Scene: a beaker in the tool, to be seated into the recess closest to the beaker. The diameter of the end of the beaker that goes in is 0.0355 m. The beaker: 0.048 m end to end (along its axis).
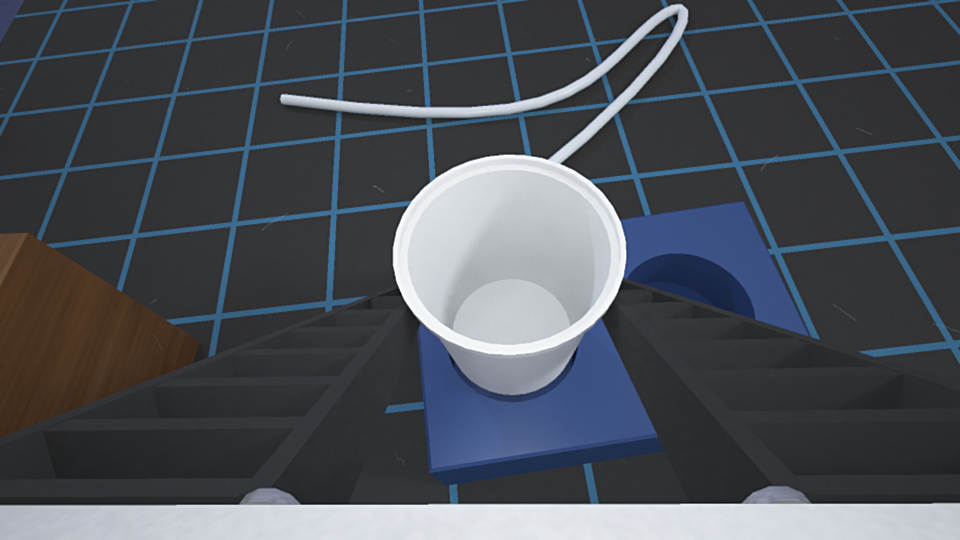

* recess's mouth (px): [511, 336]
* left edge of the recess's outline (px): [446, 337]
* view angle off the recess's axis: 21 deg
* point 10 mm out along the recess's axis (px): [511, 323]
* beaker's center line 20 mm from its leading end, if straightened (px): [510, 303]
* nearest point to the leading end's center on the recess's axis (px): [511, 333]
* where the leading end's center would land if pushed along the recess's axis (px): [511, 335]
